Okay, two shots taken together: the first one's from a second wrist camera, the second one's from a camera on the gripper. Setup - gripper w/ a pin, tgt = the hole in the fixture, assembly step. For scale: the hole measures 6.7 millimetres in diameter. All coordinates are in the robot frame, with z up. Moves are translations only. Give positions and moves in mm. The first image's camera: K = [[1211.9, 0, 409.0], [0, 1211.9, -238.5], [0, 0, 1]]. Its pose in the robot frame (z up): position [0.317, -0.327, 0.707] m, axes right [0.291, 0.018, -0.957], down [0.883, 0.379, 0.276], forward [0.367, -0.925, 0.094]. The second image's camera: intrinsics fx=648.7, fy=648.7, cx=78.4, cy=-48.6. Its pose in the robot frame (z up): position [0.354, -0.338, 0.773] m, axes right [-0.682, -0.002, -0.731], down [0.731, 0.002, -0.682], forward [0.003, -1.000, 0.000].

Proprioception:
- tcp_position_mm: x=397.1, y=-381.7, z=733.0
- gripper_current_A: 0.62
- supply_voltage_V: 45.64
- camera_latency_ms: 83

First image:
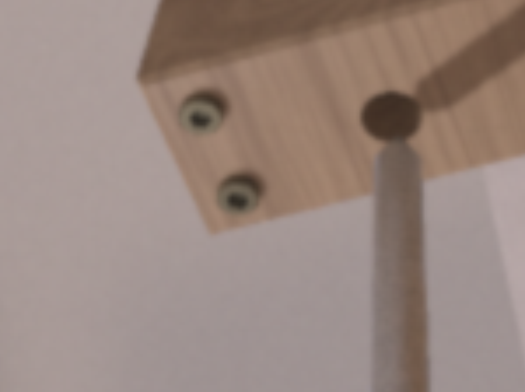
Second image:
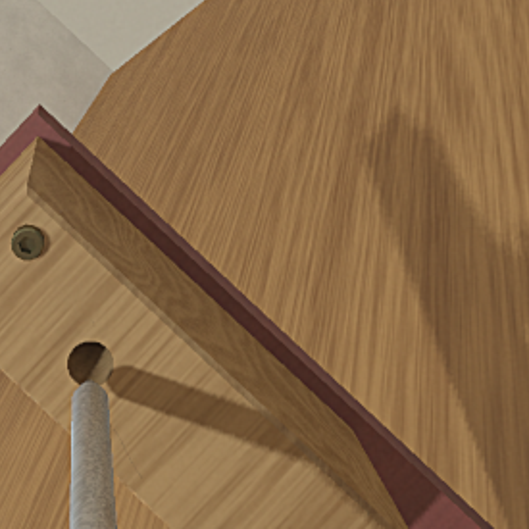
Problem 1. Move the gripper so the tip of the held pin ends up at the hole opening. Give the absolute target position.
x=396.5, y=-385.3, z=733.4
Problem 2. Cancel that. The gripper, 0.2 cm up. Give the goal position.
x=397.1, y=-381.7, z=735.0
